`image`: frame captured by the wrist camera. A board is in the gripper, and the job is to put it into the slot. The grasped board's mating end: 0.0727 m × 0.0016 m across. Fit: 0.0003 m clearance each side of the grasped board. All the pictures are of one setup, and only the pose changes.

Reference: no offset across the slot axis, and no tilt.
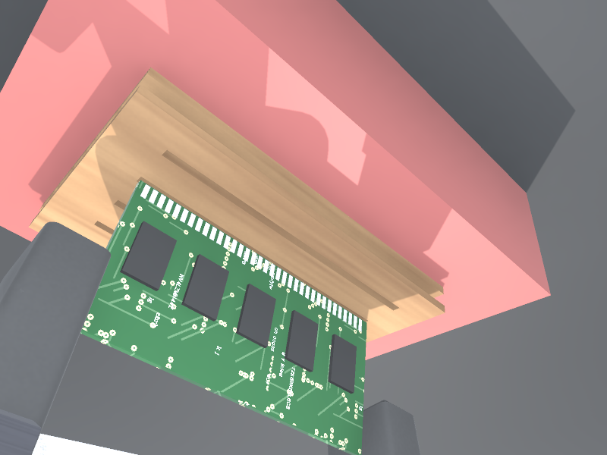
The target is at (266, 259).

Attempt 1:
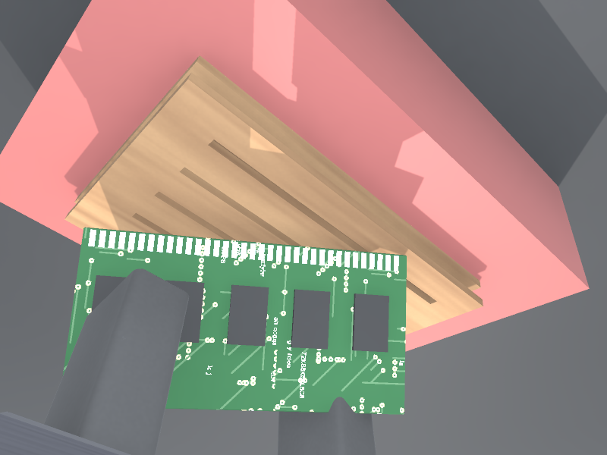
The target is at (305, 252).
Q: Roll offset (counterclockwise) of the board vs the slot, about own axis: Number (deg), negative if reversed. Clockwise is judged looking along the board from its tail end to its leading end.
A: +28
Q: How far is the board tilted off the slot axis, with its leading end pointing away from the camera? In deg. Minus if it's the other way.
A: -29
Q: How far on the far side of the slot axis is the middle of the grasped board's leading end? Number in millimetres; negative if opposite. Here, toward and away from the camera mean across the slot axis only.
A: -9
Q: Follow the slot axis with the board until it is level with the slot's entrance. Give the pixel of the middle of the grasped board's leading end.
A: (259, 220)
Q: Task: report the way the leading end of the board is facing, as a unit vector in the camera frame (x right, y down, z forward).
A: [0.06, -0.98, 0.19]

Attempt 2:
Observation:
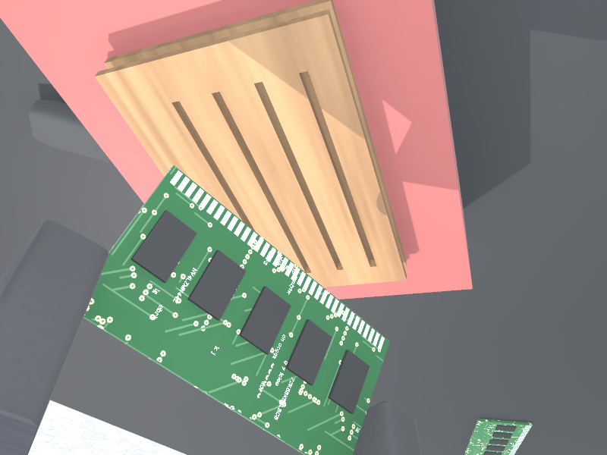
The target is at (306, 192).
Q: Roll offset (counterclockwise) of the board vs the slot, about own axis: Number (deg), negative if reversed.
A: +29
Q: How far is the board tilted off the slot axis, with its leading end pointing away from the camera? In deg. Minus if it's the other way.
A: -8
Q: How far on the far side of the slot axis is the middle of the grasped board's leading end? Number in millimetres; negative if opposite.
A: -3
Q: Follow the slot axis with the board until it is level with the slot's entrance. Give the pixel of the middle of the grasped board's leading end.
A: (305, 185)
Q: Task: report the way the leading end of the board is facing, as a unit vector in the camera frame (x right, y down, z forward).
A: [0.38, -0.76, 0.52]

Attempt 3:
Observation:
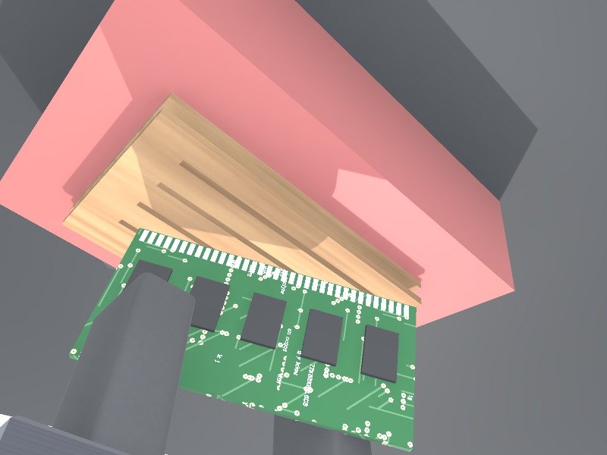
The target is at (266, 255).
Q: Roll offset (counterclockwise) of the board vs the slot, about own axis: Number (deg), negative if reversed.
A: +30
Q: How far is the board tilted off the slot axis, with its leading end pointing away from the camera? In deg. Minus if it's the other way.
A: +1
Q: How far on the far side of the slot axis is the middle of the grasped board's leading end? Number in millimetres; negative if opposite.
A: -13
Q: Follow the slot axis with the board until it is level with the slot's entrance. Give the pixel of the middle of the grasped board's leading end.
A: (287, 229)
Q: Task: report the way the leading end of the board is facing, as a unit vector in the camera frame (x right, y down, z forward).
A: [0.18, -0.71, 0.68]

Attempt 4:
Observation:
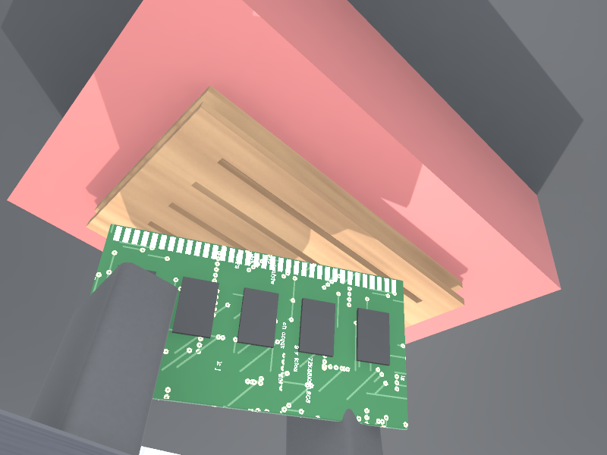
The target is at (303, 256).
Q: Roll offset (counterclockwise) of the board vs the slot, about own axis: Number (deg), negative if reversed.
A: +24
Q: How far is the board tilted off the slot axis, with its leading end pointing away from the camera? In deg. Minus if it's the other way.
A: -11
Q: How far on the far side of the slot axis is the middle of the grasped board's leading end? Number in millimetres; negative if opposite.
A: -12
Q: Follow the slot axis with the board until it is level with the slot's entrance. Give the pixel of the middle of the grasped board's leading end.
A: (272, 222)
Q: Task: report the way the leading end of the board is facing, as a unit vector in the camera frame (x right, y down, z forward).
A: [0.07, -0.87, 0.49]

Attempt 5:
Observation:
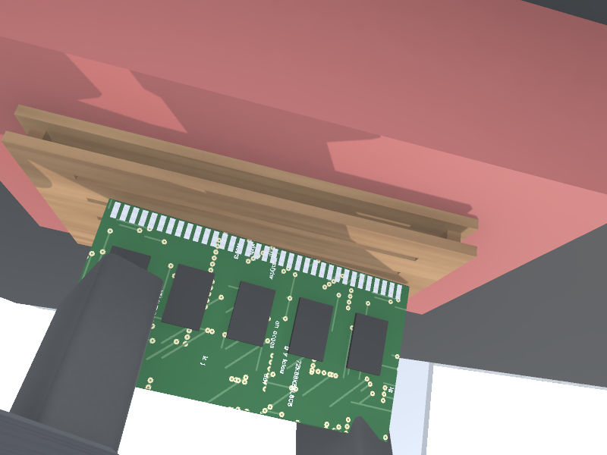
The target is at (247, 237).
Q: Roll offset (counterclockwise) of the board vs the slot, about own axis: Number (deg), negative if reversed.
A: -8
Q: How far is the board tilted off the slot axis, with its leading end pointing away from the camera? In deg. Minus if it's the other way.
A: -3
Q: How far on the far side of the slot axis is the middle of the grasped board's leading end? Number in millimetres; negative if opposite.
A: +1
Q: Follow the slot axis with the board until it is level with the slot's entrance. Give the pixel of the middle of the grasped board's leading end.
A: (268, 244)
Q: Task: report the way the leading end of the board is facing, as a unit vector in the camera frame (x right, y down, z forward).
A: [0.21, -0.92, 0.33]

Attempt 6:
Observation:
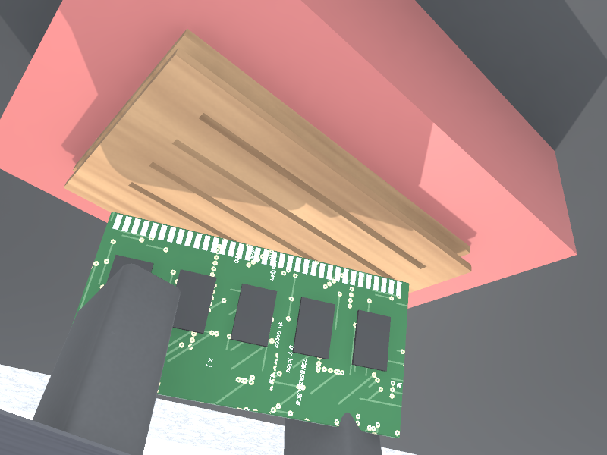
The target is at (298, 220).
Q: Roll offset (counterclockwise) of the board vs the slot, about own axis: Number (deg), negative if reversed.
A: +25
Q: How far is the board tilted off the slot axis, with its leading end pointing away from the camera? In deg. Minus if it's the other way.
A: -10
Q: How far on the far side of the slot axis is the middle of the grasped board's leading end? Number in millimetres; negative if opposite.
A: -2
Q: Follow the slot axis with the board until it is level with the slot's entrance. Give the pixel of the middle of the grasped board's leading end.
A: (275, 211)
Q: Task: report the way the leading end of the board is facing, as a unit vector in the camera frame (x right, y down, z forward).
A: [0.15, -0.90, 0.42]

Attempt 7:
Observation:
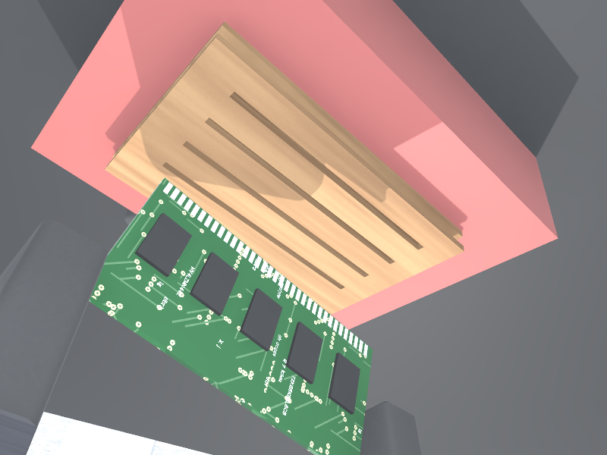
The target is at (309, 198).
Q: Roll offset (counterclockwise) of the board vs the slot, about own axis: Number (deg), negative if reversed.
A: -1
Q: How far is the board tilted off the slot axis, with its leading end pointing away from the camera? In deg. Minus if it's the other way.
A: +6
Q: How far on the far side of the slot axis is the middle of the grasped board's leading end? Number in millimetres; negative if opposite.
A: +2
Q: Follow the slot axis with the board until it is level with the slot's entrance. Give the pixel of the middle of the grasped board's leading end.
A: (293, 199)
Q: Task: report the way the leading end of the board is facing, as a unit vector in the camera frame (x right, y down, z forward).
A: [0.21, -0.63, 0.75]
